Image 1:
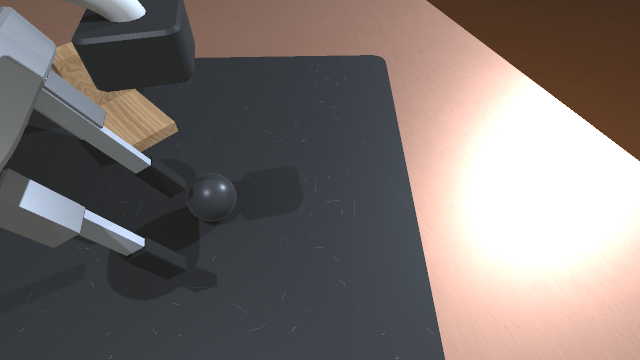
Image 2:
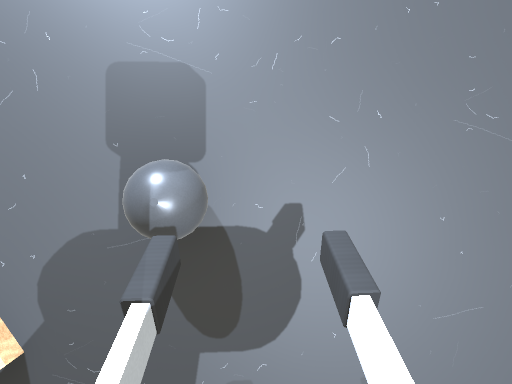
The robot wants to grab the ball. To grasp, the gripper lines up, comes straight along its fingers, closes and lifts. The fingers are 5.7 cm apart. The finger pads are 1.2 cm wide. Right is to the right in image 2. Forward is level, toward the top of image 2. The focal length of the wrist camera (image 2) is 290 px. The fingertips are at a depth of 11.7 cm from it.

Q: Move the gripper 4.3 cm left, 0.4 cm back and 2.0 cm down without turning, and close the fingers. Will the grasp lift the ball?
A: No.
